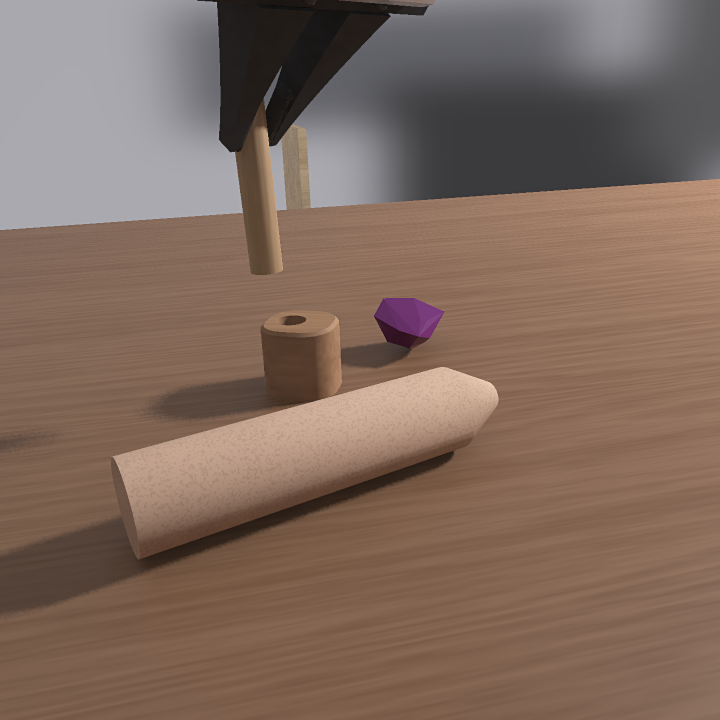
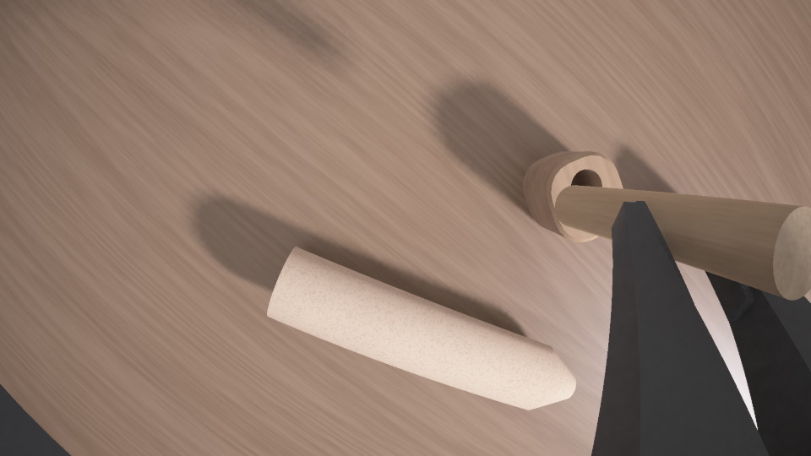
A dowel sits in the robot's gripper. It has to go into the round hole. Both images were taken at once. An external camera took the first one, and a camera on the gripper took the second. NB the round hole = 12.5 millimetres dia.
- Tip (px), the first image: [266, 270]
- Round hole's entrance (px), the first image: [291, 320]
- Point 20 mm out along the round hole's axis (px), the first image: [287, 273]
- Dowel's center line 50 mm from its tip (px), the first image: [250, 132]
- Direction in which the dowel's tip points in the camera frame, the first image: [0.07, 0.93, 0.37]
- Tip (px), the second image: [574, 206]
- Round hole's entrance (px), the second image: [586, 186]
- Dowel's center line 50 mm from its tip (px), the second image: [674, 226]
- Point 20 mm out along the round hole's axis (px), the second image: [613, 191]
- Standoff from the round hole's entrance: 25.3 mm
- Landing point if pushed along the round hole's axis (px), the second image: [545, 198]
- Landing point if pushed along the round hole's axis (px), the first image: [272, 333]

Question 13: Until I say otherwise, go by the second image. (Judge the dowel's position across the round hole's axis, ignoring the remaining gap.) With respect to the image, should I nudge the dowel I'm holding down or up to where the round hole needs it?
up

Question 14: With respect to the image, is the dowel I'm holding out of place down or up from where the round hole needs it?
down

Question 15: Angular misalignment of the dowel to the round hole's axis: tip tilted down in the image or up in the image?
Down

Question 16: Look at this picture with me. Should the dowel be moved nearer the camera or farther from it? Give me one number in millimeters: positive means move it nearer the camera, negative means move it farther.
-14.9 mm

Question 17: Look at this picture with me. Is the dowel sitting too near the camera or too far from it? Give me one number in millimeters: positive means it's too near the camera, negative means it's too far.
+14.9 mm

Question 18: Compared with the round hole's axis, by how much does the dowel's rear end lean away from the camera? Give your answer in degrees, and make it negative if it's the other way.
-1

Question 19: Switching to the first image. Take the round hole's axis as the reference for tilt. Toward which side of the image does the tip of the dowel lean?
Right

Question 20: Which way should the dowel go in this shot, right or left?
It should go right.
